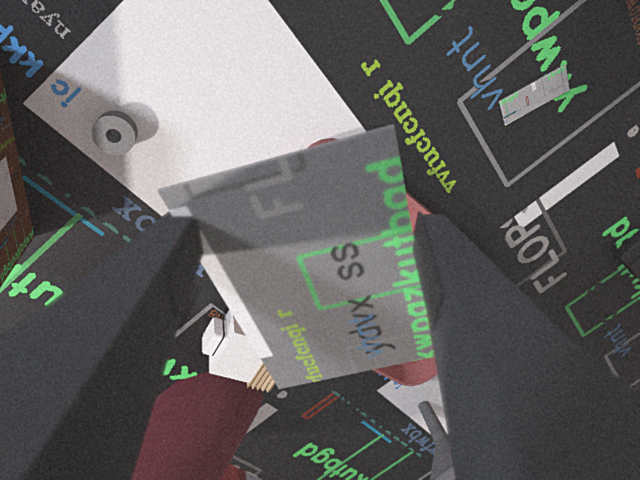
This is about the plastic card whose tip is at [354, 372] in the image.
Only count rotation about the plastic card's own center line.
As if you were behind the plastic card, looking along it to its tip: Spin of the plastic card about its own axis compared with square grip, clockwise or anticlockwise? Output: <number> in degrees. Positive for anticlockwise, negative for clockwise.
6
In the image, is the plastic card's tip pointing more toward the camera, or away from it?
away
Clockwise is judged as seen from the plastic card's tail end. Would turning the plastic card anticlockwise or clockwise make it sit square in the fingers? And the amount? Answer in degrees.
clockwise, 6°
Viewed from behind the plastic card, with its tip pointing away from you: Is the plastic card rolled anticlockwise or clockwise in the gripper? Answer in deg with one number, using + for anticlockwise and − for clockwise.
6
